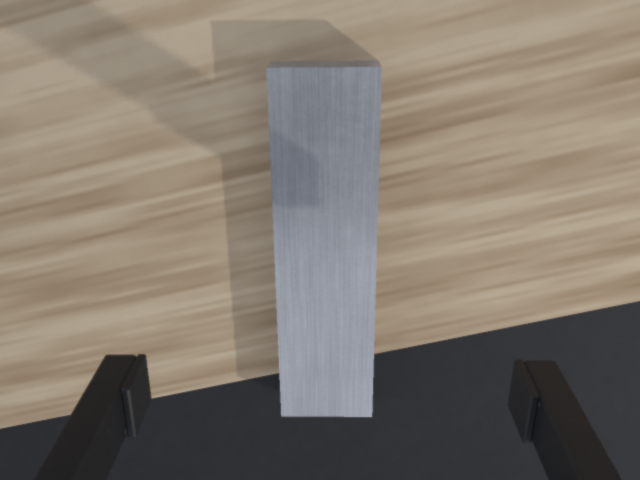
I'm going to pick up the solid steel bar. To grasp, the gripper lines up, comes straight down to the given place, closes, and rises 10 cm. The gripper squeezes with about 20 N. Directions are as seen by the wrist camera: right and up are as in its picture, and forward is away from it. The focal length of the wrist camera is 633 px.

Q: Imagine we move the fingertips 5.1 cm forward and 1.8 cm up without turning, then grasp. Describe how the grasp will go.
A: It's held firmly, and lifts cleanly.

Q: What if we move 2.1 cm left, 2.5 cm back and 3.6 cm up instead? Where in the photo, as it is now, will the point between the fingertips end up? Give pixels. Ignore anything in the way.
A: (233, 239)

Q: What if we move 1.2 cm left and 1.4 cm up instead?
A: (280, 326)
